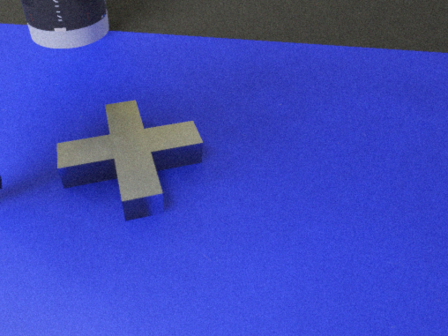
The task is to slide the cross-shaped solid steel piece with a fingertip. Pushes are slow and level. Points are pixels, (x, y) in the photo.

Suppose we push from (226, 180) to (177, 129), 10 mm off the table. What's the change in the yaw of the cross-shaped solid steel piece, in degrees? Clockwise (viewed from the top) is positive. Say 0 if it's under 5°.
-30
